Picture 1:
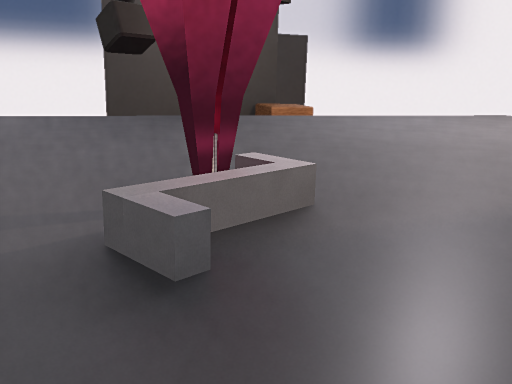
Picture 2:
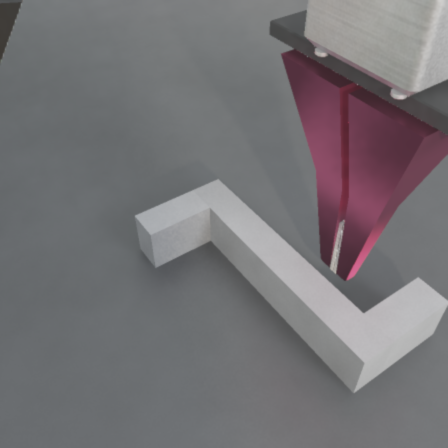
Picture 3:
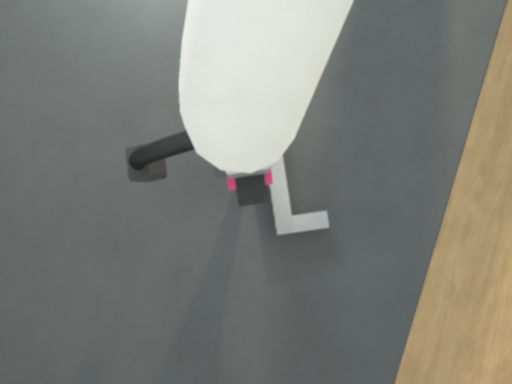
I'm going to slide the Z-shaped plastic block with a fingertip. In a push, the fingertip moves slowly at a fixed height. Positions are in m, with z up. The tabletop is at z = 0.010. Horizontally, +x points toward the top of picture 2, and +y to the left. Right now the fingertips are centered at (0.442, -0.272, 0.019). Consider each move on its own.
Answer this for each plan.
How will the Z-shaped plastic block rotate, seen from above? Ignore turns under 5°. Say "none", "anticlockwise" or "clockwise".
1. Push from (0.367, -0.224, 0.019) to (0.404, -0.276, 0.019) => anticlockwise
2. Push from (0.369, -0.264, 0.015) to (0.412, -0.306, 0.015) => anticlockwise
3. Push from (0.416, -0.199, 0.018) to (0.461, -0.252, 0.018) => clockwise
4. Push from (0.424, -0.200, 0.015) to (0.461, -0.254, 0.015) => clockwise
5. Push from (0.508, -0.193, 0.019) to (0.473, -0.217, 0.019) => none
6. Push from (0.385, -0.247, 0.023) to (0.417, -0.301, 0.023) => anticlockwise
